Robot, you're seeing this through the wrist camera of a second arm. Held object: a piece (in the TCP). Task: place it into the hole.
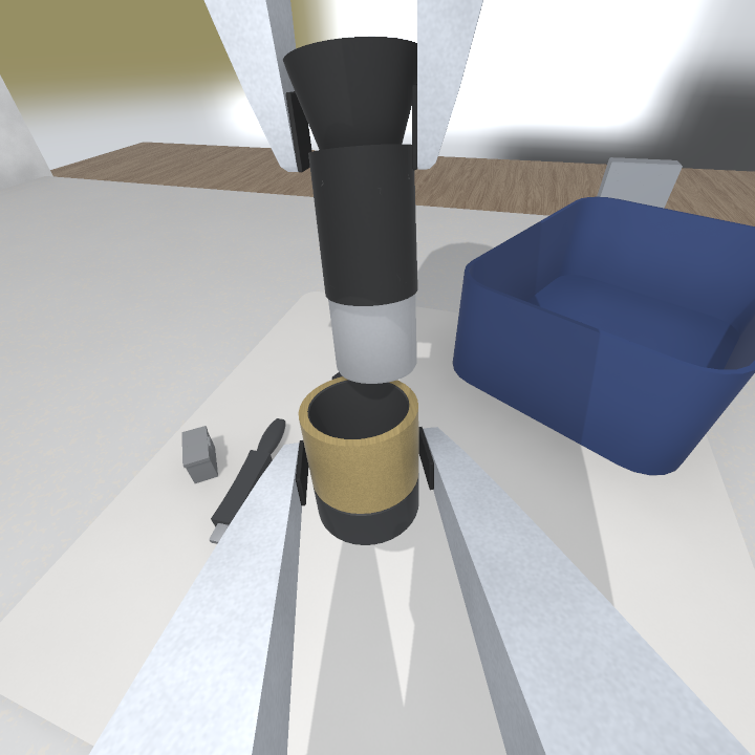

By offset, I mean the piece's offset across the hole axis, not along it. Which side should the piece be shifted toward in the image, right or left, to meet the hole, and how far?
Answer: Left, 6.2 mm
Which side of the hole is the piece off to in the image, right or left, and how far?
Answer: Right, 6.2 mm
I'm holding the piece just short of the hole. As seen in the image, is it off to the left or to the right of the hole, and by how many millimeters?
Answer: To the right, 6.2 mm
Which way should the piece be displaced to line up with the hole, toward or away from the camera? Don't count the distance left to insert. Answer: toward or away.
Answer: toward
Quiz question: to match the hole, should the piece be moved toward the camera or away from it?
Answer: Toward it
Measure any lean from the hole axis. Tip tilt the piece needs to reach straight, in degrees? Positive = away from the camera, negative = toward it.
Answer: +5°
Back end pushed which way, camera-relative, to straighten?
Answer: Toward the camera.
